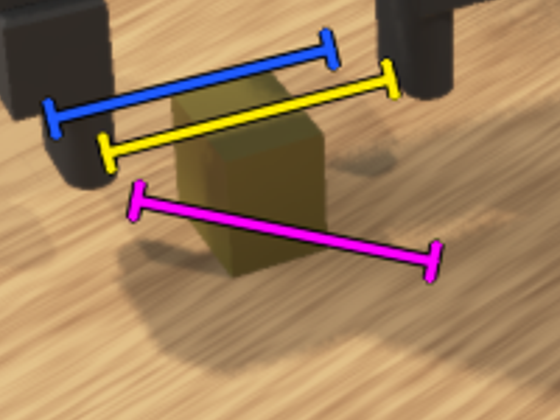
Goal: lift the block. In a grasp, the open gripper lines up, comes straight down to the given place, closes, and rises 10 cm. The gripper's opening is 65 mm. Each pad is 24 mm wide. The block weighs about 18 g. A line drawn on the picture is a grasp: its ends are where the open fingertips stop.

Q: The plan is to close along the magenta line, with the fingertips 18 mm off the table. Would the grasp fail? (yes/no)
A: yes
